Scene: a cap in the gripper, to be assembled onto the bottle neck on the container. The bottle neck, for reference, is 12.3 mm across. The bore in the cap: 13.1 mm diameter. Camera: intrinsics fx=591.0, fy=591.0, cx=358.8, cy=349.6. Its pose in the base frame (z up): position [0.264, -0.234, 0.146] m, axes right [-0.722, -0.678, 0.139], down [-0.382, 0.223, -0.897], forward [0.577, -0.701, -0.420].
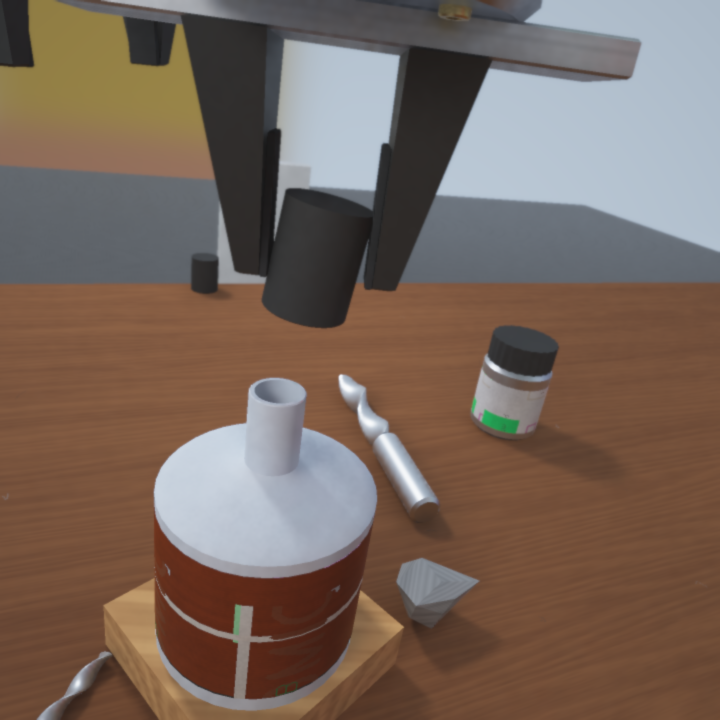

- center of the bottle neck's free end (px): (278, 391)
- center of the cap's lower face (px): (303, 310)
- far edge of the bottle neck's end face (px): (279, 377)
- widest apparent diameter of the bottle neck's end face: 58 px
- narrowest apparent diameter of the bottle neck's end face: 28 px
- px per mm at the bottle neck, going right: 4.7
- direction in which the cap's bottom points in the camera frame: [-0.26, 0.88, 0.39]
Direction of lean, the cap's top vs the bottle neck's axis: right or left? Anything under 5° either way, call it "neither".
right
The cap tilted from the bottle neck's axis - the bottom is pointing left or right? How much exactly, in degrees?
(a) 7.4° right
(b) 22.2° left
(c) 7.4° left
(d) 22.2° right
c
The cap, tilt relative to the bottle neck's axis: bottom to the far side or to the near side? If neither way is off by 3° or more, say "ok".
ok
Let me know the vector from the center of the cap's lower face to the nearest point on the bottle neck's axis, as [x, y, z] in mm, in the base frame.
[0.0, 5.0, 0.0]
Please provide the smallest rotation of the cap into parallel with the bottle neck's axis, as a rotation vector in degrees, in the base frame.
[-6, 4, 0]
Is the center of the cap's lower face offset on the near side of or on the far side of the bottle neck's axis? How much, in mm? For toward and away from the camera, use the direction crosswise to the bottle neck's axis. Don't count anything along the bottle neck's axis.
3 mm to the far side
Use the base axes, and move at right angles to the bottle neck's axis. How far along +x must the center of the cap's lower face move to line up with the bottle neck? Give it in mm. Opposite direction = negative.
0
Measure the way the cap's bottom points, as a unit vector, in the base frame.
[0.08, 0.11, -0.99]
